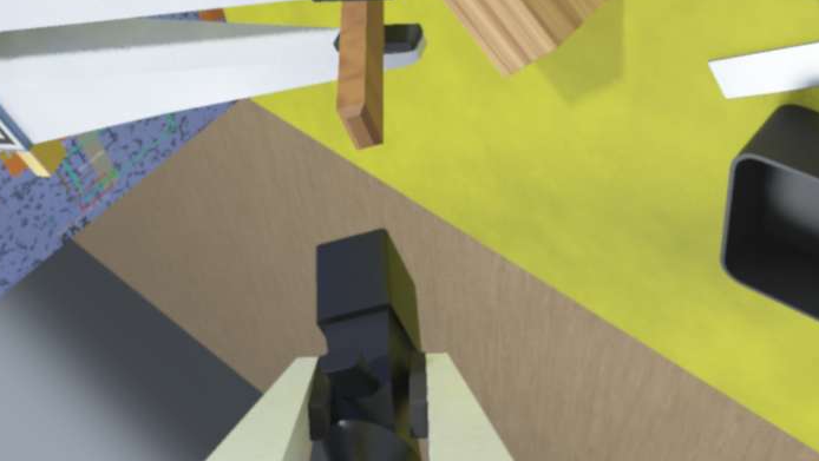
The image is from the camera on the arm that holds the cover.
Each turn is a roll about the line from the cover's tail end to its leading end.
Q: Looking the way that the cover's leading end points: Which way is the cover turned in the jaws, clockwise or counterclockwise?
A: Counterclockwise

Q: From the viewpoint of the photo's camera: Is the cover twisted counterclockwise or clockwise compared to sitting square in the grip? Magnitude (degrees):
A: 16° counterclockwise

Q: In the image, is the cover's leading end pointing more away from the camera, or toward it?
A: Away

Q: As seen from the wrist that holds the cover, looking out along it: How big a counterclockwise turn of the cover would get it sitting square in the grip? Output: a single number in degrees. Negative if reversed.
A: -16

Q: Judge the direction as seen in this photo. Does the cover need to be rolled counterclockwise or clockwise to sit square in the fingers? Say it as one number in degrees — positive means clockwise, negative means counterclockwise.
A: 16
